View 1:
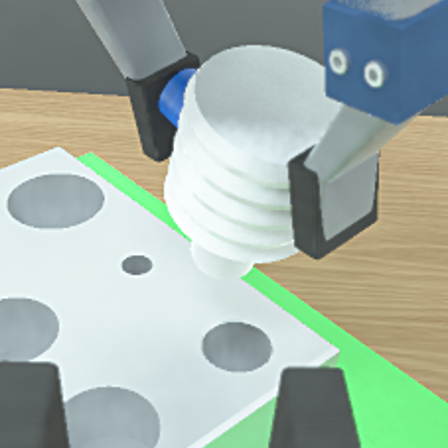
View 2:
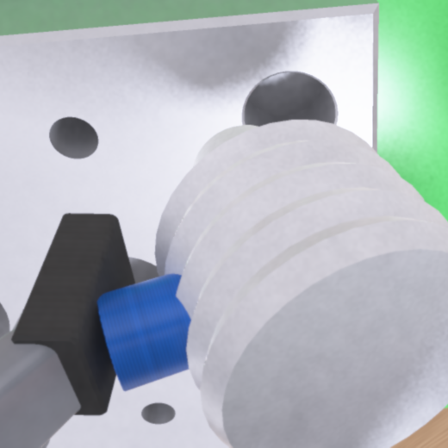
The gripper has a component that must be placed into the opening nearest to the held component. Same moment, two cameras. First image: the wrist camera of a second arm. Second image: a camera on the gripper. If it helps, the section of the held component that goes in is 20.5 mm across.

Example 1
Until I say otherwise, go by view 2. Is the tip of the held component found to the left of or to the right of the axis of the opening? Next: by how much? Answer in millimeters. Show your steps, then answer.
Leading end at [238, 167], opening at [290, 117]
Gap along the axis ≈ 28.3 mm
Pushed straight in, it lands at [237, 110]
Its miss has a component of 52.2 px to the left
Scale that way ≈ 3.99 px/mm
Offset = 52.2 / 3.99 = 13.1 mm
=> Left, 13.1 mm

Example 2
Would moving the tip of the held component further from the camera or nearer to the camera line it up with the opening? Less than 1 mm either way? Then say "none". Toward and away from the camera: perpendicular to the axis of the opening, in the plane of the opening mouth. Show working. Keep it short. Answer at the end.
View 2: leading end at [238, 167], opening at [290, 117]
View 1: leading end at [222, 254], opening at [237, 344]
Let g be the gap along the axis, d the offset away from view 2's camera, and s the offset to the right in view 2
s ≈ -13.1 mm
In view 2 it looks 8.2 mm out along the axis: 0.44 g + 0.9 d + 0.09 s = 8.2
In view 1 it looks 27.8 mm out along the axis: 0.7 g - 0.54 d - 0.48 s = 27.8
Solving: g = 28.2 mm, d = -3.3 mm
=> Further

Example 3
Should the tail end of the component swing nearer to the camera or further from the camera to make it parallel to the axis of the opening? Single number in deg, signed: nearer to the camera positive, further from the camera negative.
1

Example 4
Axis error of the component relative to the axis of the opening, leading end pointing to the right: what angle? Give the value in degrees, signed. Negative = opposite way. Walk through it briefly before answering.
Leading end at [238, 167]
50 mm back along its center line: [338, 325]
If it were straight, that would be at [244, 340]
The difference has a component of 94.5 px to the right
At about 6.81 px/mm, that's 94.5 / 6.81 = 13.9 mm
Its tail end leans asin(13.9 / 50) = 16° that way, so its leading end points to the left
=> -16
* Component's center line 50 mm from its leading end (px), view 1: [267, 133]
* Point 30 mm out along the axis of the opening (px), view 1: [244, 275]
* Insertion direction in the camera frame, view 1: [-0.02, 0.68, 0.74]
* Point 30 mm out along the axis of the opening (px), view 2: [302, 178]
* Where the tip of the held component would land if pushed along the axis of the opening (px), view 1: [217, 319]
